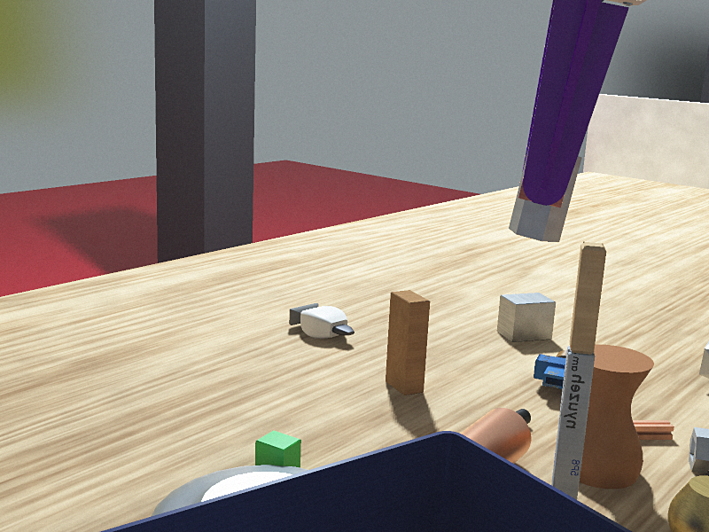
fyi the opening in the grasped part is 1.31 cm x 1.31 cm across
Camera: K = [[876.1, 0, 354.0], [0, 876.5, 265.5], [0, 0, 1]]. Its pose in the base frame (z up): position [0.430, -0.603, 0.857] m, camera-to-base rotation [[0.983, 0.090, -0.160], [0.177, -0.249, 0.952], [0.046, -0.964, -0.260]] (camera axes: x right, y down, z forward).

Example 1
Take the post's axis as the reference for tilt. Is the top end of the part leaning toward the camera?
No
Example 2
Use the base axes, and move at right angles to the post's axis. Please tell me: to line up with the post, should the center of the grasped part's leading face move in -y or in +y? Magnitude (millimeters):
Can't tell exactly from this view: somewhere between 2.0 mm -y and 8.0 mm +y. I'd look again from closer, or from another side.
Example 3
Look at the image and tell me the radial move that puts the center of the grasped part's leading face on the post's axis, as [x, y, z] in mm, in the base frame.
[32.2, 0.0, 0.0]
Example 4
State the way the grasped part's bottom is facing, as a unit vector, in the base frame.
[-0.15, -0.05, -0.99]
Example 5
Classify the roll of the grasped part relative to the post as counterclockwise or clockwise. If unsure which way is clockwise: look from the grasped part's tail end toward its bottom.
Clockwise
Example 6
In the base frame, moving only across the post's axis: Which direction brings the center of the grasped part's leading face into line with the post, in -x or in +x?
+x
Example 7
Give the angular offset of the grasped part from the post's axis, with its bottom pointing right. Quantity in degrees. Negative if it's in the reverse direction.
-8
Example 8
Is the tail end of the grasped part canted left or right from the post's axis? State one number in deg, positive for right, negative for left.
+8
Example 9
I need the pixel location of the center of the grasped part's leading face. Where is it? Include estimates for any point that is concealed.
x=533, y=235
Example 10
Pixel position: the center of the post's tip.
x=593, y=244
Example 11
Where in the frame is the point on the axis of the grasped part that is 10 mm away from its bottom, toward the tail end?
x=538, y=217
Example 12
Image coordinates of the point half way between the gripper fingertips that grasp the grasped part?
x=538, y=199
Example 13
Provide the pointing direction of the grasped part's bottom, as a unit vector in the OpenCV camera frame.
[-0.20, 0.95, 0.23]
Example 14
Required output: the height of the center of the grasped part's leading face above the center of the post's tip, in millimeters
2.1
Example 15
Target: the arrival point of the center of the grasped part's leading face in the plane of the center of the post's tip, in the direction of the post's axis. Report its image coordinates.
x=533, y=239
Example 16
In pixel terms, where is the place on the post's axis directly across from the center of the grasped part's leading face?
x=594, y=240
